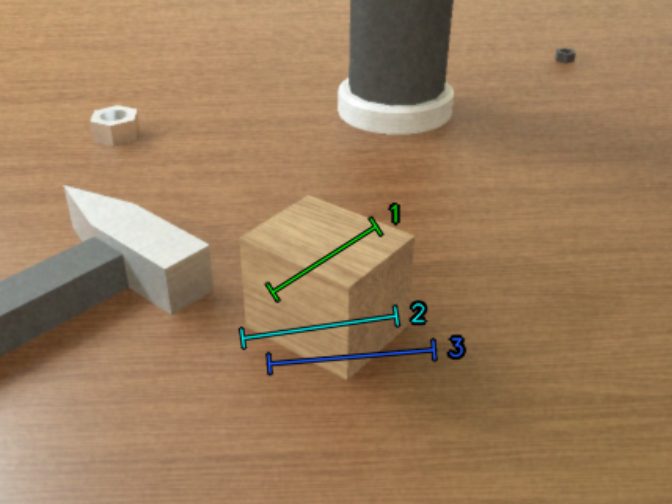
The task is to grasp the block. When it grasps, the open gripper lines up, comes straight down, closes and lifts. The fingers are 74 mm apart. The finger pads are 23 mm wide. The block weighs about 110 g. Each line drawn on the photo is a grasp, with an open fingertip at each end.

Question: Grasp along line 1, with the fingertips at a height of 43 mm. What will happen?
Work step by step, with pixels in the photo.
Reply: Open fingertips: (272, 292) and (375, 226)
Way in: clear.
The fingers overlap it by 10 mm from their tips.
Width at the pads: 52 mm
Once gripped, the pads press on it head-on.
Weight: about 110 g
Center of mass: (326, 283), 2 mm horizontally from the middle of where it's gripped
The pads can hold that.
Answer: It's held firmly, and lifts cleanly.
